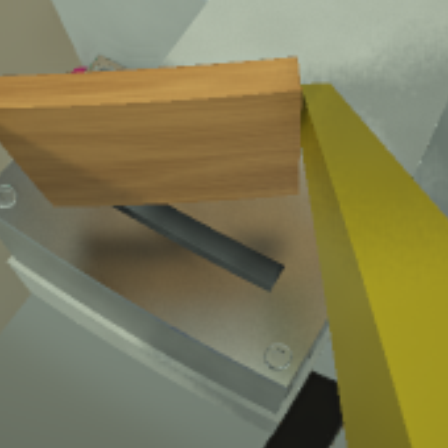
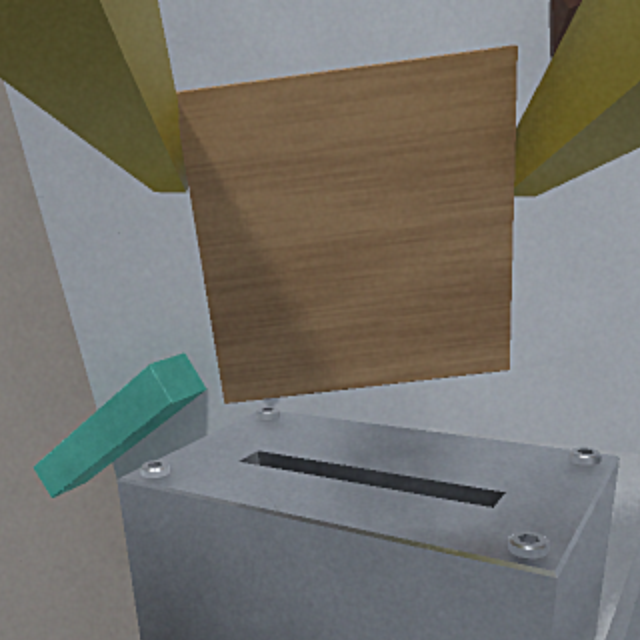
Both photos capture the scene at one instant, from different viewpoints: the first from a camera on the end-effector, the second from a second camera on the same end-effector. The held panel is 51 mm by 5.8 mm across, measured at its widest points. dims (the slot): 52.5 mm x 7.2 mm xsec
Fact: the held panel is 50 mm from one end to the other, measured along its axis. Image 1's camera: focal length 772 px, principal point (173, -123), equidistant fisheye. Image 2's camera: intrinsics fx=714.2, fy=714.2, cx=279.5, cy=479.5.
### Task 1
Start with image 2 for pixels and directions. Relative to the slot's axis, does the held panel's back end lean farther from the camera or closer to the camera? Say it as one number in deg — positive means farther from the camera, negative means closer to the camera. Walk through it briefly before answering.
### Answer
If it were straight, the held panel would be seen about 75° from end-on
It's seen about 70° from end-on
Its back end leans 75 - 70 = 5° closer to the camera, so its leading end points farther from the camera
Answer: -5
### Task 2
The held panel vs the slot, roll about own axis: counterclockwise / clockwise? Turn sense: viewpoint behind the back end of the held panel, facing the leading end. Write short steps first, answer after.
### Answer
Across its leading end, its midline runs from (225, 398) to (504, 365)
Matched to the slot, that would run from (249, 372) to (504, 394)
So it's rolled about 33° counterclockwise
Answer: Counterclockwise
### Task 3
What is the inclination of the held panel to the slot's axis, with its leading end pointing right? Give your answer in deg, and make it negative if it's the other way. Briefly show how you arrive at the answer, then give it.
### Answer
Leading end at (363, 382)
30 mm back along its center line: (351, 208)
If it were straight, that would be at (362, 206)
The difference has a component of 11.0 px left
At about 6.1 px/mm, that's 11.0 / 6.1 = 1.8 mm
Its back end leans asin(1.8 / 30) = 3° that way, so its leading end points right
Answer: +3
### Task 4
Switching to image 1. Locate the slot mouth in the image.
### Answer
(175, 225)
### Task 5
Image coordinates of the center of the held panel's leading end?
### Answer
(174, 190)
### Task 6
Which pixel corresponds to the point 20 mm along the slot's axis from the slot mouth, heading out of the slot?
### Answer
(170, 191)
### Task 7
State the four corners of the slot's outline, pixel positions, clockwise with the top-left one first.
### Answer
(91, 161), (285, 265), (269, 292), (74, 183)
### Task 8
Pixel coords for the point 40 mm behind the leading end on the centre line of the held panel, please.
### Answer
(141, 112)
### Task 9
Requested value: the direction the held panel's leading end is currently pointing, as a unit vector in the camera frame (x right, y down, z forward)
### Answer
[0.13, 0.67, 0.73]
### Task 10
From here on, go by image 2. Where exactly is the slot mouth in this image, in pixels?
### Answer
(361, 475)
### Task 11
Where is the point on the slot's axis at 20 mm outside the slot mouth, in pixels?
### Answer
(360, 372)
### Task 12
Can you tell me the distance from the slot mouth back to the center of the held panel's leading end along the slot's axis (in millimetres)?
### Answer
17.9 mm
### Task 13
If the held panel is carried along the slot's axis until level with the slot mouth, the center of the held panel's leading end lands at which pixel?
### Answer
(364, 473)
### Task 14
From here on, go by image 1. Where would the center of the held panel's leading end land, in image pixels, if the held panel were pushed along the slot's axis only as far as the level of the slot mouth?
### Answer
(178, 221)
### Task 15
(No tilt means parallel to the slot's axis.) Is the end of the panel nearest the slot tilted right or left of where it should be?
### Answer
right
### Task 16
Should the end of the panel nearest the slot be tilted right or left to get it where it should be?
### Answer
left
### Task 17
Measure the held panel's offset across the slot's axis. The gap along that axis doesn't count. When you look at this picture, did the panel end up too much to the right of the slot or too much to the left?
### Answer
right
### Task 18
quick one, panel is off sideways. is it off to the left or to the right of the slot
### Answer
to the right
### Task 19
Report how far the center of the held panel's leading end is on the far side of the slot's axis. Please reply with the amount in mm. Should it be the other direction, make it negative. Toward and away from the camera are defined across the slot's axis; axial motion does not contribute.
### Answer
+0.9
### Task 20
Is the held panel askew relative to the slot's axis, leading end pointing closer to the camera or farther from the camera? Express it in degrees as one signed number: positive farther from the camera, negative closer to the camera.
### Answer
+4
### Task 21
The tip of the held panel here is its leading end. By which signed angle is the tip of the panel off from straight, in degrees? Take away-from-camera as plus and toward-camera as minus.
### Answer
+4°
